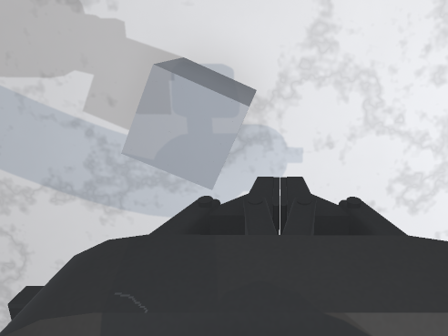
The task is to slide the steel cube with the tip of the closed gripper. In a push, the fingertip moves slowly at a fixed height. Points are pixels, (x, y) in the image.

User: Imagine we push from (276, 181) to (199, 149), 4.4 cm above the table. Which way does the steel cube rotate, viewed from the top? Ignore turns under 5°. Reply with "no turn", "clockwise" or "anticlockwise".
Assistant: clockwise

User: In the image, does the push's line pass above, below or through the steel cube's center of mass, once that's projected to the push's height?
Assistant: Below it

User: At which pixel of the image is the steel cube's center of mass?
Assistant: (196, 118)

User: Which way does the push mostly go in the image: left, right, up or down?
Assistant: left
